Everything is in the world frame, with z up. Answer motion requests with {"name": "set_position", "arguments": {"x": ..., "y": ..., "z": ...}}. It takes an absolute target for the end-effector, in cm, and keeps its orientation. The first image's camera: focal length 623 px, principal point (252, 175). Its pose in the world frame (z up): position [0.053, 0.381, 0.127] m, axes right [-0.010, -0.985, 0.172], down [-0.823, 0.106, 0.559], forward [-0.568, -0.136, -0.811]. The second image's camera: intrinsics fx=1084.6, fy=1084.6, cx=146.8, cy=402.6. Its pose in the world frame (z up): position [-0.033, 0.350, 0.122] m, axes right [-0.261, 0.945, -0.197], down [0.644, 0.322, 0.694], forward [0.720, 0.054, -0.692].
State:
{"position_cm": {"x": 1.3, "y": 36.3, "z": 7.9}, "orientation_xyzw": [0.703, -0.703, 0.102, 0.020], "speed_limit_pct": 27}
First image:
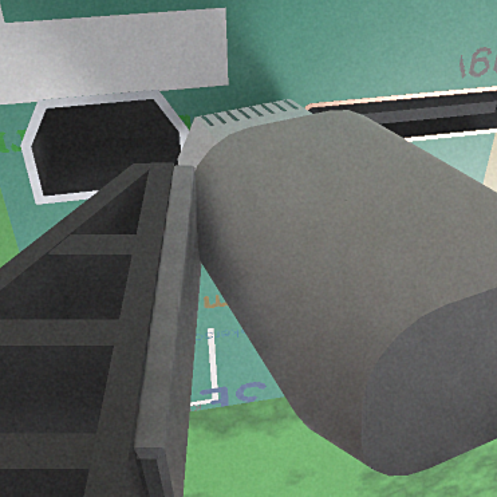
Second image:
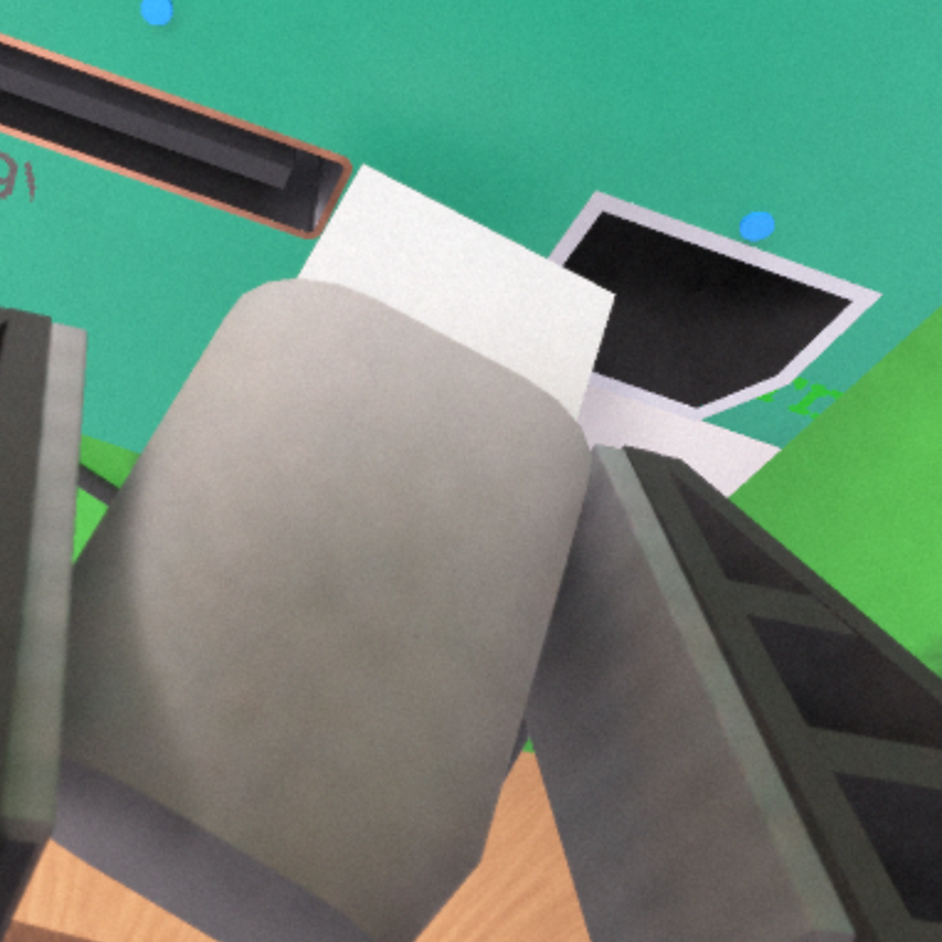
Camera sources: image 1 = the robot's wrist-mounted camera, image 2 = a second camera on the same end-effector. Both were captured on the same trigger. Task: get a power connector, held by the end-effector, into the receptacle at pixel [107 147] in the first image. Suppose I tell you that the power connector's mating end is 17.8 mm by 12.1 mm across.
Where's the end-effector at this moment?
{"x": 1.3, "y": 36.3, "z": 7.9}
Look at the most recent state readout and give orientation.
[0.703, -0.703, 0.102, 0.020]
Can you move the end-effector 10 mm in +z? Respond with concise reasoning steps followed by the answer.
Now at {"x": 1.3, "y": 36.3, "z": 7.9}
Move by {"x": 0.0, "y": 0.0, "z": 1.0}
x: 1.3 + 0.0 = 1.3
y: 36.3 + 0.0 = 36.3
z: 7.9 + 1.0 = 8.9
So: {"name": "set_position", "arguments": {"x": 1.3, "y": 36.3, "z": 8.9}}
